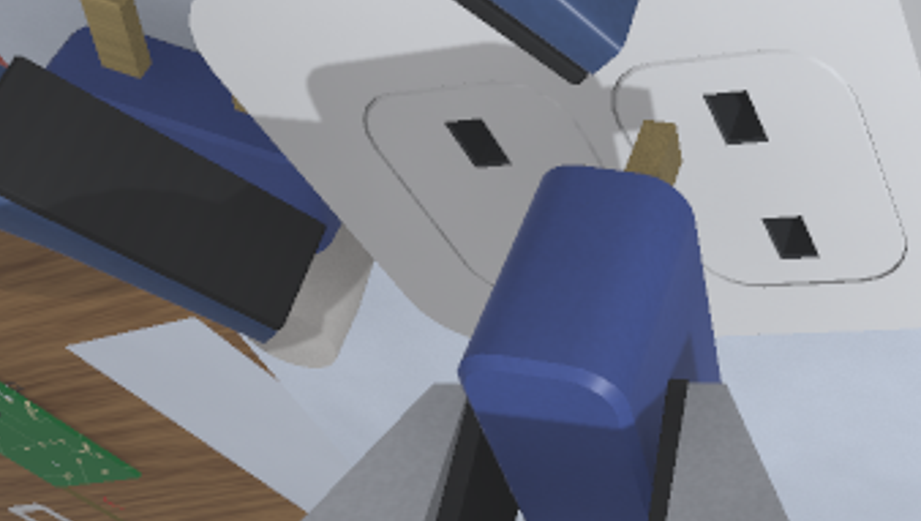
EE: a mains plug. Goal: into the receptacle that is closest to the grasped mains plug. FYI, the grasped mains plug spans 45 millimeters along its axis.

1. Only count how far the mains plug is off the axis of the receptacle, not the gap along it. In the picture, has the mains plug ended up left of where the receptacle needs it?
Yes

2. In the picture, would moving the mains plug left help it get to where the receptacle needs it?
No

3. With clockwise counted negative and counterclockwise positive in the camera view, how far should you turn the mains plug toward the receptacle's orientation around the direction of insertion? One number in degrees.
+16.2°
